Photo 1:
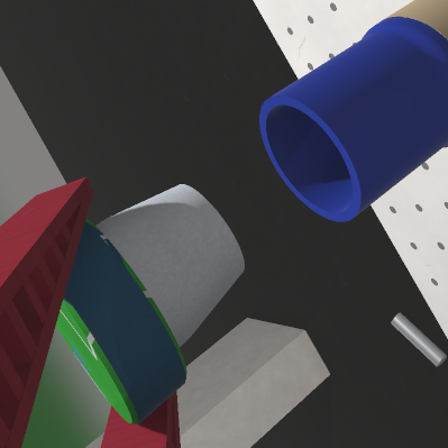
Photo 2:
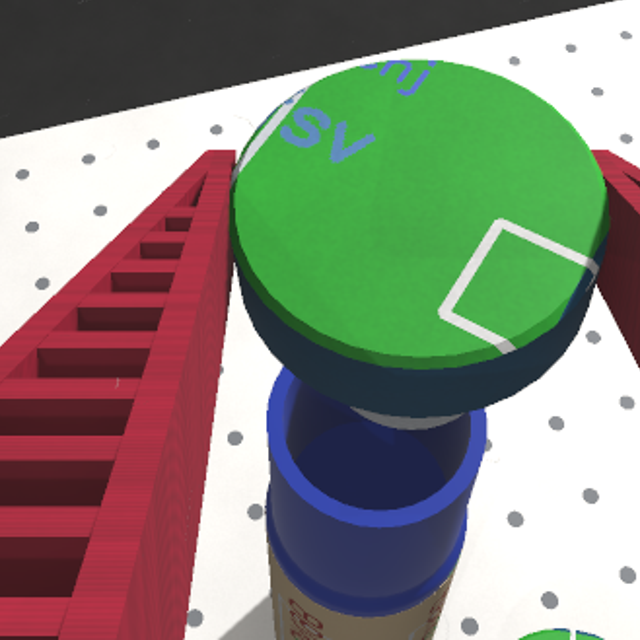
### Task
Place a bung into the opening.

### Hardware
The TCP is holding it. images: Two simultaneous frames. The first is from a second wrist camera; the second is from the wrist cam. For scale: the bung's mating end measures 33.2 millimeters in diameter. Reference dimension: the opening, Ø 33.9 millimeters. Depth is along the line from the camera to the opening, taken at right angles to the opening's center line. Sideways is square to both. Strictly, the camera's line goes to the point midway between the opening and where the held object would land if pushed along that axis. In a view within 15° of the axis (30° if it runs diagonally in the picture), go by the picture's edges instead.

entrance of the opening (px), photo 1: x=306, y=159
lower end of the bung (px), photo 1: x=209, y=228
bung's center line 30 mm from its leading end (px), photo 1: x=107, y=307
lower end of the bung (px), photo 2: x=409, y=348
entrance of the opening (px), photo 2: x=376, y=418
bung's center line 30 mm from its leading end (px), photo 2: x=414, y=237
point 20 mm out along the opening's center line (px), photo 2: x=382, y=366
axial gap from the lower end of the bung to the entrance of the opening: 36.8 mm
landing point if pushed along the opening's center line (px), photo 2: x=393, y=448
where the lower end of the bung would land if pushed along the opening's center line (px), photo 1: x=316, y=153
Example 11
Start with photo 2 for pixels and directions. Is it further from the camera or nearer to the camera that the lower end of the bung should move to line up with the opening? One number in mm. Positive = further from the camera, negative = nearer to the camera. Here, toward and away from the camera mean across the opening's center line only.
+5.1
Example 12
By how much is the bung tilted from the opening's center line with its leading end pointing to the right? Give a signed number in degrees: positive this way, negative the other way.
+3
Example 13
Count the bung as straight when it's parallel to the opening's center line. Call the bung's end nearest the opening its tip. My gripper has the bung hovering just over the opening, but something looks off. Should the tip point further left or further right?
Further left.
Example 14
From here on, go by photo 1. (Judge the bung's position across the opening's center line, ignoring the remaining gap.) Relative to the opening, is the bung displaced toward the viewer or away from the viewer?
Toward the viewer
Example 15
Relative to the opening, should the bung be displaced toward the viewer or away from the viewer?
Away from the viewer
